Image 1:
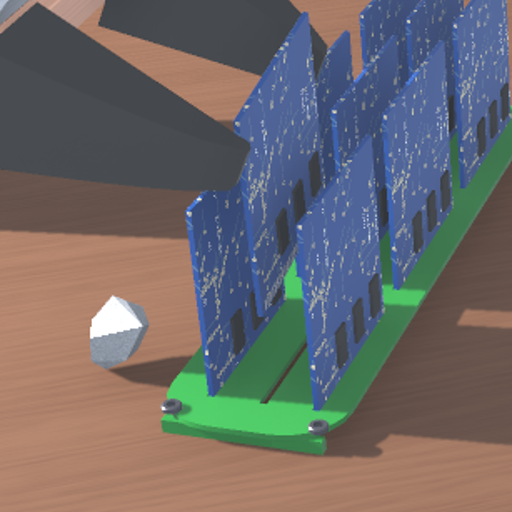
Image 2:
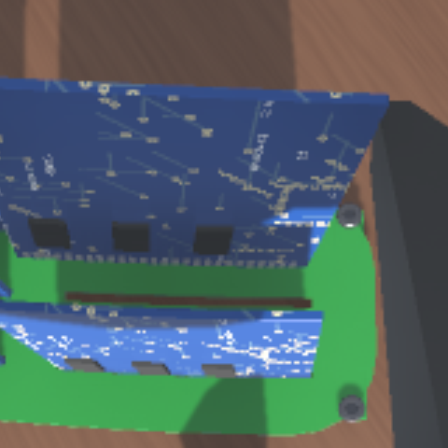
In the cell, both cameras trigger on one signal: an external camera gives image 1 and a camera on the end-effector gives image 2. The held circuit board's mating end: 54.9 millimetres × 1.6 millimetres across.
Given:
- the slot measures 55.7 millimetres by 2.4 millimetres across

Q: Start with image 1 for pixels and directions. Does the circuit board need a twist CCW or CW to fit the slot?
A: It needs a 1.8° twist CW.
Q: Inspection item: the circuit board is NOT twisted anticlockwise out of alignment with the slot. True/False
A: False
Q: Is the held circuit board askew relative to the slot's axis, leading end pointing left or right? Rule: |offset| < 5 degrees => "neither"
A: neither
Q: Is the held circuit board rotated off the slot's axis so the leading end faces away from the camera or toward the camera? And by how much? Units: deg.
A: Away, 8.3 degrees
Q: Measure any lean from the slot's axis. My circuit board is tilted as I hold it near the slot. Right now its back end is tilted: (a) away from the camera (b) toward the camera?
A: b
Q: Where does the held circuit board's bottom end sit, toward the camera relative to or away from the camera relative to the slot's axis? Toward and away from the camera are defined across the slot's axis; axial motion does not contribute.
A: Away
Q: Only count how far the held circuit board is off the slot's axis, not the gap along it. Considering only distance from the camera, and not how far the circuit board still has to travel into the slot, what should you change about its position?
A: Move it closer to the camera
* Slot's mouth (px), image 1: [299, 351]
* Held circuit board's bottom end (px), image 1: [293, 257]
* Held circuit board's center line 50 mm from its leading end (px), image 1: [277, 114]
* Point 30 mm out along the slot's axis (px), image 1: [290, 264]
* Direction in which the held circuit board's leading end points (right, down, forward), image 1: [-0.04, 0.78, 0.62]
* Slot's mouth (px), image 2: [186, 300]
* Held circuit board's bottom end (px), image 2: [161, 260]
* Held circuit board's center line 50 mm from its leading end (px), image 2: [166, 147]
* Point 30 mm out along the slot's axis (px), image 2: [170, 264]
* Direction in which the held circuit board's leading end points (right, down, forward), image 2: [-0.10, 0.52, 0.85]
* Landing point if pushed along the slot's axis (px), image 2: [179, 298]
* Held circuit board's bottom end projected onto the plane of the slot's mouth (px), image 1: [302, 349]
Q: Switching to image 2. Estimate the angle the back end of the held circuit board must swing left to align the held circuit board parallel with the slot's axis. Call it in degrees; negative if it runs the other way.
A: +7.8
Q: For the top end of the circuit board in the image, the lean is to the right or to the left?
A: right
